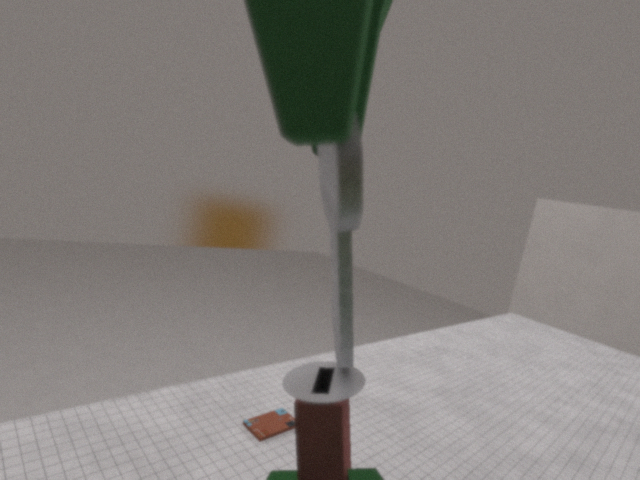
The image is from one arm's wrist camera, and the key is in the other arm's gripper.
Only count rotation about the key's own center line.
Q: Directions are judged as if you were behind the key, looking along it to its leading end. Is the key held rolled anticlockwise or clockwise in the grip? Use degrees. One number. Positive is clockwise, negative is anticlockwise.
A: -16
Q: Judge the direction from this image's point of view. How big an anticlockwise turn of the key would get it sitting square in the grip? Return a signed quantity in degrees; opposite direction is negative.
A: -16
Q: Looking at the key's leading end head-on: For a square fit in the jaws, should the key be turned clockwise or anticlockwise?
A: anticlockwise
